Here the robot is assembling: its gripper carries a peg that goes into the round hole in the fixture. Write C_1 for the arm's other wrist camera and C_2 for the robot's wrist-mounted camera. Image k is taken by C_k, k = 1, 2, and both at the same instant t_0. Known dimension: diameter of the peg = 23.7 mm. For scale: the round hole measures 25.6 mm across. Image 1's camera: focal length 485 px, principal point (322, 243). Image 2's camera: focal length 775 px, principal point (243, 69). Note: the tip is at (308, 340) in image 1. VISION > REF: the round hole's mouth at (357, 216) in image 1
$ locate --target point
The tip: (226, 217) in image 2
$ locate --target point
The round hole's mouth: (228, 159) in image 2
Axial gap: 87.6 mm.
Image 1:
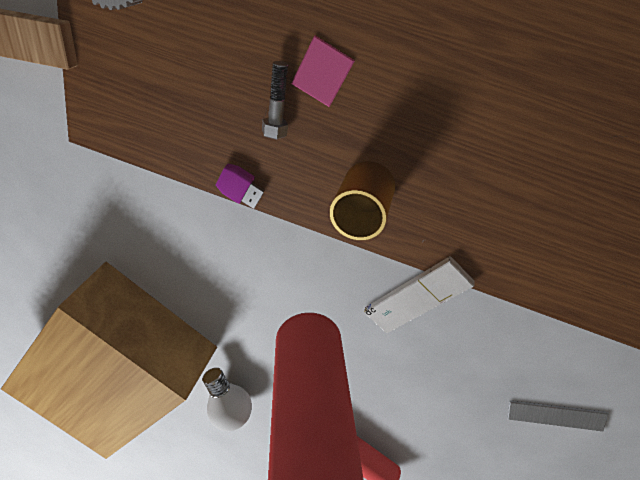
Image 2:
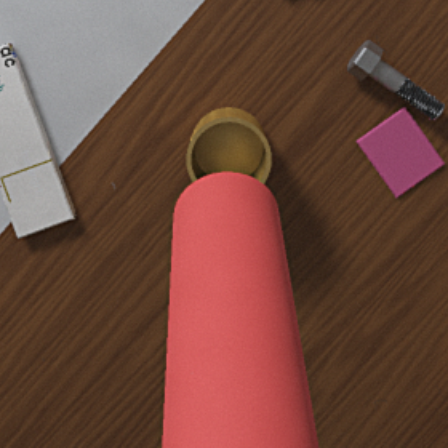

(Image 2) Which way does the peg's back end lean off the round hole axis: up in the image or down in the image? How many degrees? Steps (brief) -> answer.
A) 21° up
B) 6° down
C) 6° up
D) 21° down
Tip at (226, 217)
50 mm back along its center line: (236, 389)
If it were straight, that would be at (226, 291)
The difference has a component of 106.9 px down in the image
At about 6.02 px/mm, that's 106.9 / 6.02 = 17.8 mm
Its back end leans asin(17.8 / 50) = 21° that way, so its tip points up in the image
=> D
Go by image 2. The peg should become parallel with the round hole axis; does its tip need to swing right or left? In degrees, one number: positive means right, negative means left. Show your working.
Tip at (226, 217)
50 mm back along its center line: (236, 389)
If it were straight, that would be at (226, 291)
The difference has a component of 10.8 px right
At about 6.12 px/mm, that's 10.8 / 6.12 = 1.8 mm
Its back end leans asin(1.8 / 50) = 2° that way, so its tip points left
=> 2
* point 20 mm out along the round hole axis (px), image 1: (349, 237)
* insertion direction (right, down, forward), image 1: [0.25, -0.55, 0.80]
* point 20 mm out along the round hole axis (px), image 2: (229, 169)
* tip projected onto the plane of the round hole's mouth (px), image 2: (226, 156)
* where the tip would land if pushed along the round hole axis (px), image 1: (356, 217)
